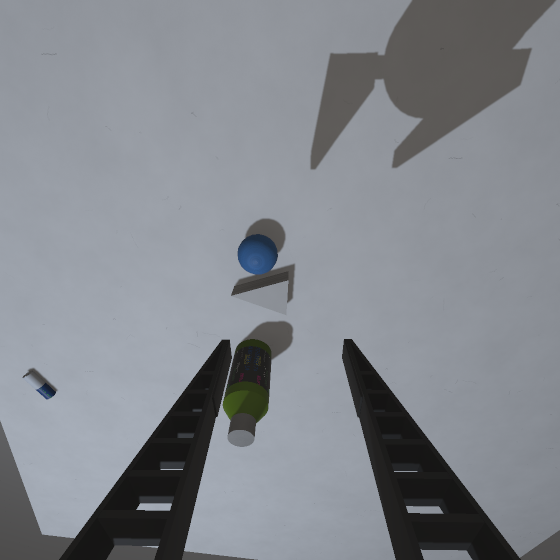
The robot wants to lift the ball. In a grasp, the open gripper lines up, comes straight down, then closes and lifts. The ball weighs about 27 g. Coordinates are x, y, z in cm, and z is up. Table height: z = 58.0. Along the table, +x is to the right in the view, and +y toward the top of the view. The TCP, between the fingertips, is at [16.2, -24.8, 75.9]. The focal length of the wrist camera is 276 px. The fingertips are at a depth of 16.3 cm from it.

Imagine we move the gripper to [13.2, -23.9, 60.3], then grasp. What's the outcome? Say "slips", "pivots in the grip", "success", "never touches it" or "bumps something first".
success

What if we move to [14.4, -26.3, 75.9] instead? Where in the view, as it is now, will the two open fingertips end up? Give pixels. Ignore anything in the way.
[203, 367] and [310, 367]

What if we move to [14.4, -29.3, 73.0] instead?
[217, 368] and [304, 368]

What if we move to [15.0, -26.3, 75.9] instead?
[212, 367] and [319, 367]

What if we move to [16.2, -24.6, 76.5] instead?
[228, 353] and [345, 353]

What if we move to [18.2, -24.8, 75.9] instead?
[264, 348] and [376, 348]

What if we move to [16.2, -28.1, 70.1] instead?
[246, 333] and [325, 332]

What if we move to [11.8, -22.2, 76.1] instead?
[145, 314] and [266, 313]

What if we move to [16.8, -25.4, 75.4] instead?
[242, 350] and [350, 350]
